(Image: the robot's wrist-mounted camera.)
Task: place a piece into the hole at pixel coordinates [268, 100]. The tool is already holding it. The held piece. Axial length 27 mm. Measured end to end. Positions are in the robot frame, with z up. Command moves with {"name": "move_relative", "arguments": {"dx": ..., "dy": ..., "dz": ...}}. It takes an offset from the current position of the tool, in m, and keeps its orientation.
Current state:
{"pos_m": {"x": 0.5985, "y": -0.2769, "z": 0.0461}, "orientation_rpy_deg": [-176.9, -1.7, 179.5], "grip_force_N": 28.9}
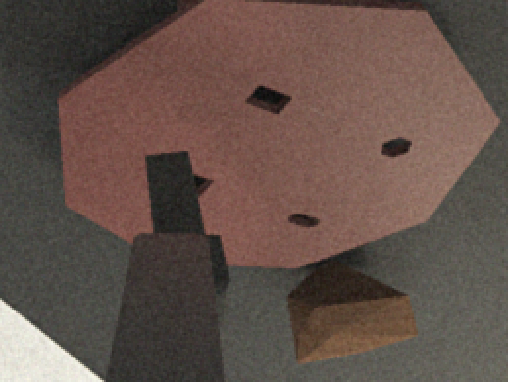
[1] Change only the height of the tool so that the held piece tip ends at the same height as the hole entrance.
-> {"name": "move_relative", "arguments": {"dx": 0.0000, "dy": 0.0000, "dz": -0.0143}}
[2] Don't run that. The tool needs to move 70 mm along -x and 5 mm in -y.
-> {"name": "move_relative", "arguments": {"dx": -0.0700, "dy": -0.0050, "dz": 0.0000}}
